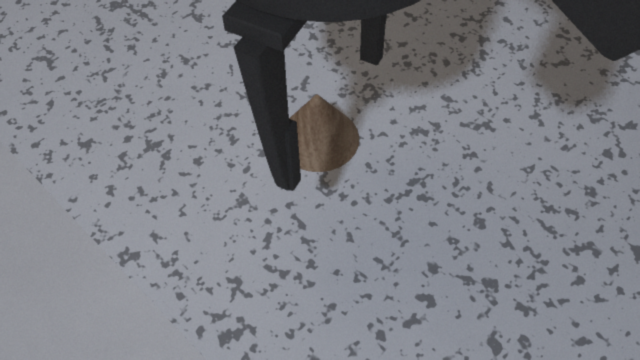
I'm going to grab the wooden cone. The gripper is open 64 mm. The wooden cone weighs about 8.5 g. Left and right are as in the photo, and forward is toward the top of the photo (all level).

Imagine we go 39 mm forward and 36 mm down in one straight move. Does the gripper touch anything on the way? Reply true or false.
false
